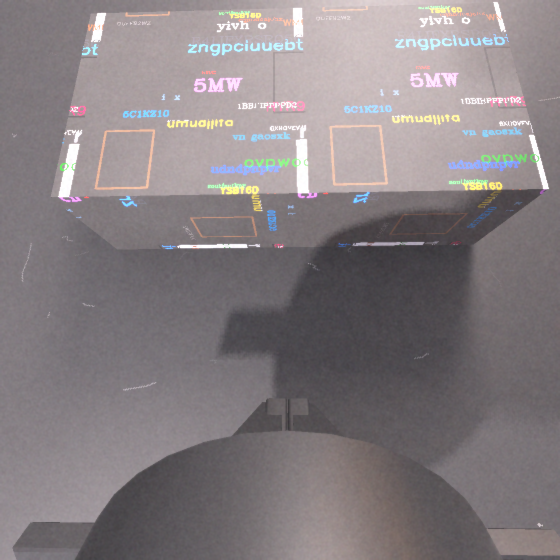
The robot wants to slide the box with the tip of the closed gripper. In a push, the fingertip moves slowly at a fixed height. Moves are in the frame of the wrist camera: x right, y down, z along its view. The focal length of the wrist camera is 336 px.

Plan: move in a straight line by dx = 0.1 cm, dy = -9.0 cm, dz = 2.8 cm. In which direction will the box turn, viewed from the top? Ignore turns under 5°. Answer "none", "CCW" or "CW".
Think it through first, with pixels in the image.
The push goes from [287, 406] to [288, 169].
In the image, it goes mostly up.
The center of mass is at [292, 135]. Projected to the push's height, it's at [292, 148].
The push's line passes through the center of mass.
Pushing up, through the center of mass, slides it with almost no turn.
Answer: none

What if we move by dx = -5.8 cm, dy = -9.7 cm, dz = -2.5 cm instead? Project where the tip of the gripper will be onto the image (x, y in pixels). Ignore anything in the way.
[74, 81]
